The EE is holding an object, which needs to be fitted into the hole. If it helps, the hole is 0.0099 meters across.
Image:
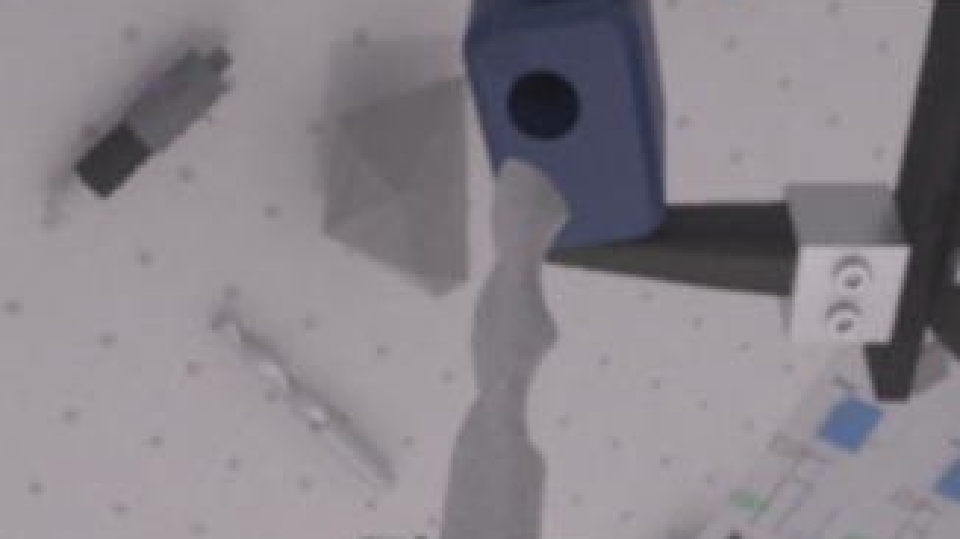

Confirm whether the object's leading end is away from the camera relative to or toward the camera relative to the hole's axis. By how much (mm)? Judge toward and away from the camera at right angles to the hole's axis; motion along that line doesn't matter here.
0 mm
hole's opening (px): [543, 106]
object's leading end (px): [533, 186]
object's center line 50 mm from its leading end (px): [499, 459]
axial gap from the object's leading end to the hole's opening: 20 mm
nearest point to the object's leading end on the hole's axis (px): [533, 186]
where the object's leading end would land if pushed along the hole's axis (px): [543, 106]
